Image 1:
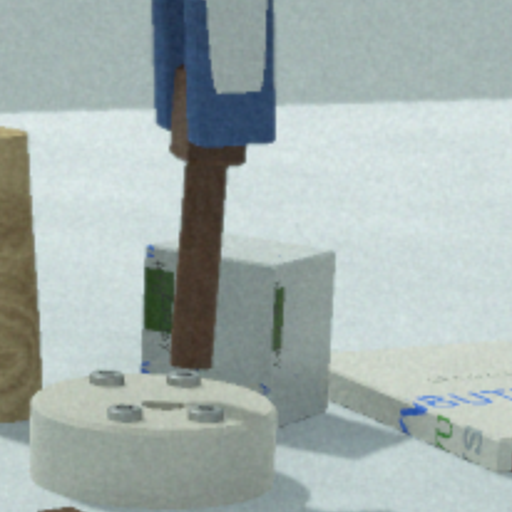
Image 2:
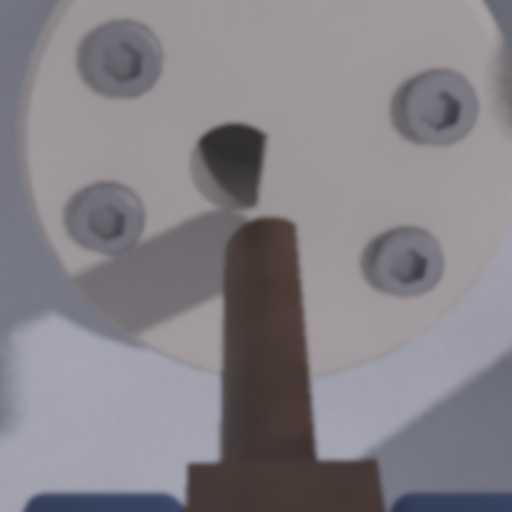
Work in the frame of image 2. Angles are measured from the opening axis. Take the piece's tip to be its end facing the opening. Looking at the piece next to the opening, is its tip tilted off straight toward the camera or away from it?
Its tip is tilted off toward the camera.
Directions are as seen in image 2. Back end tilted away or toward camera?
away
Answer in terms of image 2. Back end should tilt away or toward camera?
toward
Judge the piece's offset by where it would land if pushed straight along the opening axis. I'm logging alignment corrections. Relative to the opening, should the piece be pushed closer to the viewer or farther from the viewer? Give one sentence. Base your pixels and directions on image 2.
It should be pushed closer to the viewer.
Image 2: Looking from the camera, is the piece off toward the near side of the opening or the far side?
Far side
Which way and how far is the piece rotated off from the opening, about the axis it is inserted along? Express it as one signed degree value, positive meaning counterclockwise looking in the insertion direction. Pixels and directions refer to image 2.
+9°
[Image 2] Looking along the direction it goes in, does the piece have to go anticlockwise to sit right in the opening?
No
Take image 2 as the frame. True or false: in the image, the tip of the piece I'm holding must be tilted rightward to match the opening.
True
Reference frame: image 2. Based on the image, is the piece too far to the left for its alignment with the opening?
No
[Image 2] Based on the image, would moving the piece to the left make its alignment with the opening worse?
No
